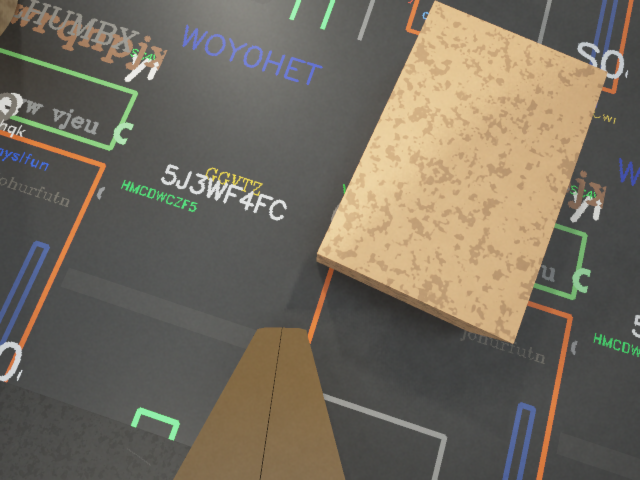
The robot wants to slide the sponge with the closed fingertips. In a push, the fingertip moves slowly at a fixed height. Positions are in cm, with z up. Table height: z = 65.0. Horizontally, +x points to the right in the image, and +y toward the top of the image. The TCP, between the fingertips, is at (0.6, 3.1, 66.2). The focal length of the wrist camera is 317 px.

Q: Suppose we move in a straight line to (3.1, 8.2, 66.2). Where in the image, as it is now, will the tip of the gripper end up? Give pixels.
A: (351, 193)

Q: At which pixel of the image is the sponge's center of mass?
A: (452, 172)

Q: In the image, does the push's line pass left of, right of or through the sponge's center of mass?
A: Left of it

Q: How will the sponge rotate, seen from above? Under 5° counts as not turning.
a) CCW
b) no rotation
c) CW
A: c
